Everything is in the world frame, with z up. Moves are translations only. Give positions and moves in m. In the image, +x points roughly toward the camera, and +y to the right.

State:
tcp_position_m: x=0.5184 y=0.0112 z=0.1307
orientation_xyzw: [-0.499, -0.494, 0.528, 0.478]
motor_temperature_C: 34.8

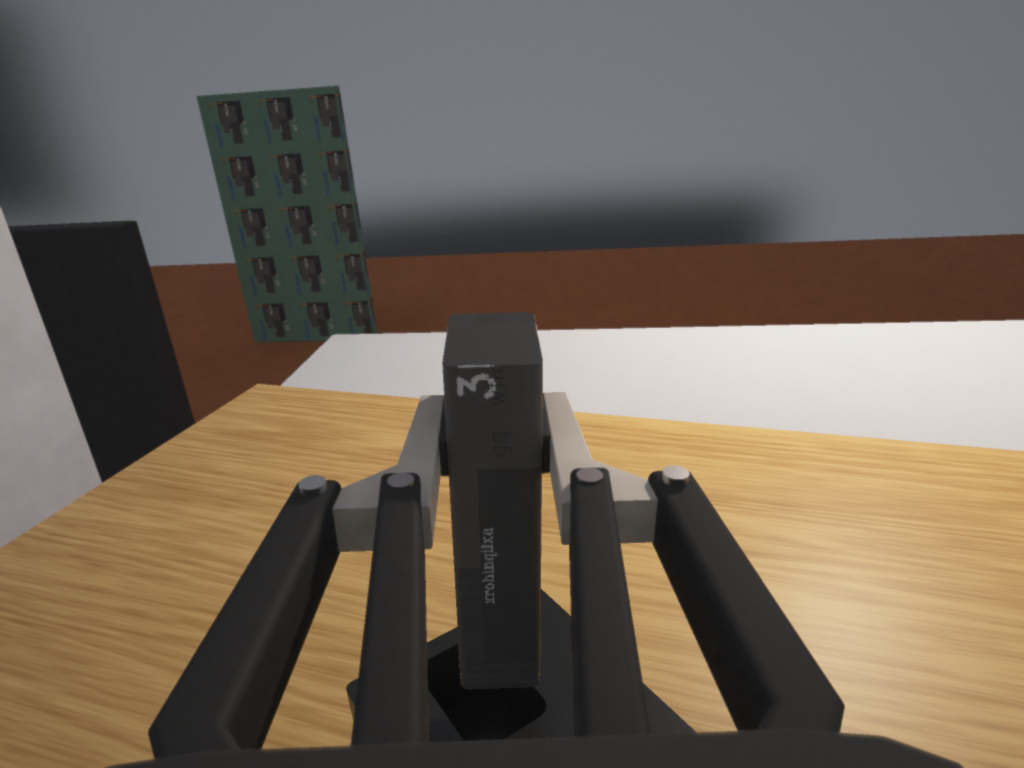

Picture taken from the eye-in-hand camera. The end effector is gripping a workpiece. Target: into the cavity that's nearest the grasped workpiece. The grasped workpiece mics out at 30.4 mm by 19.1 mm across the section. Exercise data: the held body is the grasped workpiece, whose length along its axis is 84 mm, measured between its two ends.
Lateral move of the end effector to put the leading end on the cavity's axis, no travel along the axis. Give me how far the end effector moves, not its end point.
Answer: x=-0.0022 y=-0.0067 z=0.0000
